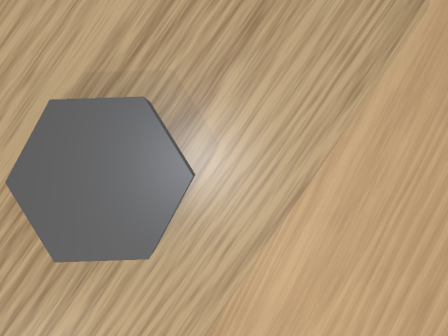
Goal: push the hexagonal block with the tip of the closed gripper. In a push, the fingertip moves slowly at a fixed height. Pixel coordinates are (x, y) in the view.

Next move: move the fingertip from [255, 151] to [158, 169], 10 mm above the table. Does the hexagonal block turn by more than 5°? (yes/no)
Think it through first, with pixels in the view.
In the view, it goes mostly left.
The center of mass is at [104, 178].
The push's line passes through the center of mass.
Pushing left, through the center of mass, slides it with almost no turn.
Answer: no
